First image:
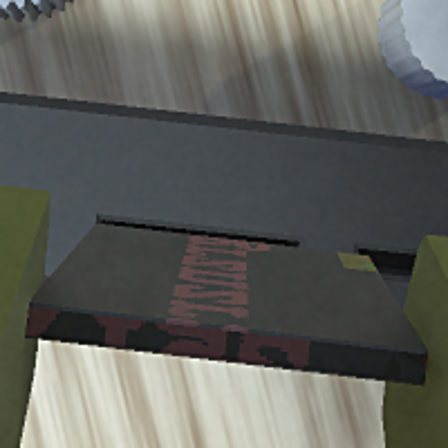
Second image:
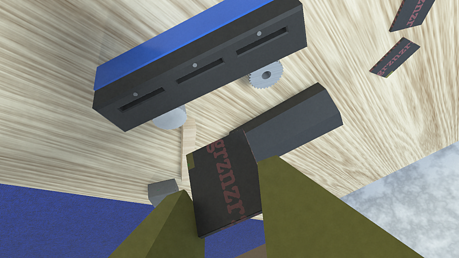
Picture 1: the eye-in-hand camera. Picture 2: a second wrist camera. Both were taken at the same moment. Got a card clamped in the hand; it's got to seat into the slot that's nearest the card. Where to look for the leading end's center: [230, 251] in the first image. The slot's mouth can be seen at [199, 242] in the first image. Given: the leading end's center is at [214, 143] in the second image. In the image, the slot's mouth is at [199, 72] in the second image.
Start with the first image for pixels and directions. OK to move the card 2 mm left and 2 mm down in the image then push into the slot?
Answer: No. Tilt the card's back end 3° right and 6° up in the image, pivoting on its leading end. Then make that move, and slide it straight in.
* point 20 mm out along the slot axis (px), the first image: [202, 254]
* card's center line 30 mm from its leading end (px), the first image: [225, 336]
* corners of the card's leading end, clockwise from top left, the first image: [96, 223], [367, 255], [365, 279], [93, 247]
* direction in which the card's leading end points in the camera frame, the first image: [0.02, 0.05, 1.00]
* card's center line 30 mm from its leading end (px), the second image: [234, 216]
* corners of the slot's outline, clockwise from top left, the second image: [175, 81], [221, 58], [223, 63], [178, 85]
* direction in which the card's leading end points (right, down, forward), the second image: [-0.24, -0.68, 0.69]
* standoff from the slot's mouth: 40 mm
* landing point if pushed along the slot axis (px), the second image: [197, 76]
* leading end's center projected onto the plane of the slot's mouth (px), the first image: [217, 228]
